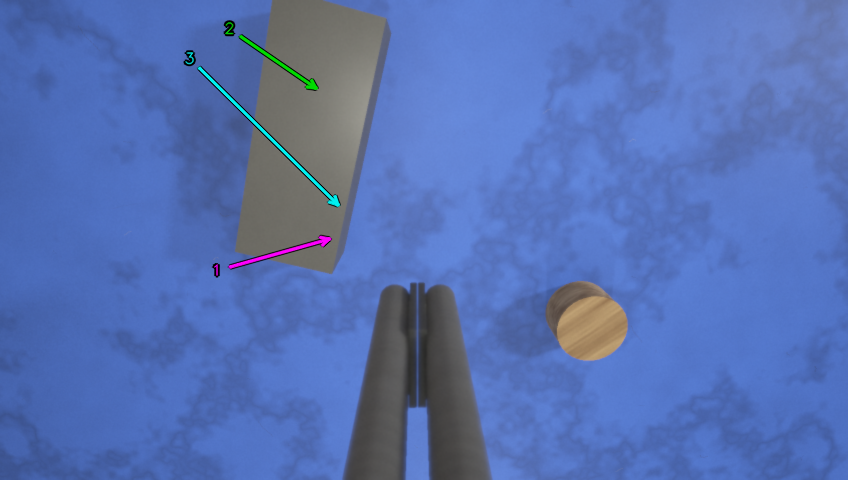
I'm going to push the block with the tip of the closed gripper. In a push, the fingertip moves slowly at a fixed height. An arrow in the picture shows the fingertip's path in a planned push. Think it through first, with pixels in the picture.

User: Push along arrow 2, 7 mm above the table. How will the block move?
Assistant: Center of mass: (314, 140)
Path: (240, 36) to (315, 88)
Looking along the push, its line passes 19 mm left of the center of mass.
Pushing on the left turns it clockwise.
Answer: It slides, and turns clockwise by about 20° (seen from above).
